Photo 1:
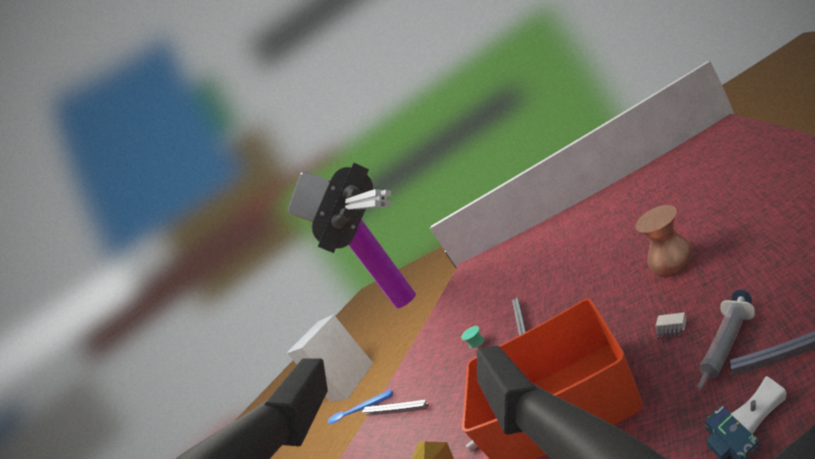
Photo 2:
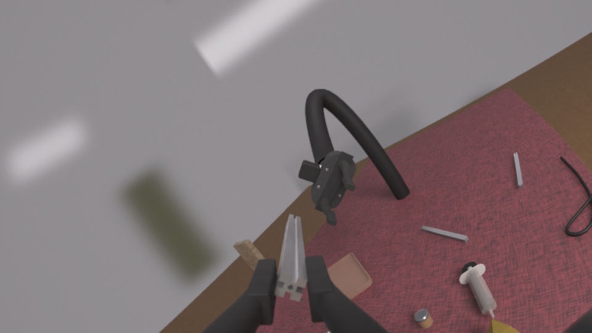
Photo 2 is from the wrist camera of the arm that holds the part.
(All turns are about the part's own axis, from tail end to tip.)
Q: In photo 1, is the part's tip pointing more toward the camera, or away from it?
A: Toward
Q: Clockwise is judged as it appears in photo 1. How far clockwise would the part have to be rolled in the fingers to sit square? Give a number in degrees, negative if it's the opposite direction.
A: 21.7
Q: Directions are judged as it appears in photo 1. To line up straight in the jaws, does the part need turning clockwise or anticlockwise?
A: Clockwise
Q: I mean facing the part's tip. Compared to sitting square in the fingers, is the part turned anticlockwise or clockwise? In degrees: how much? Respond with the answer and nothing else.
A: Anticlockwise, 21.7°
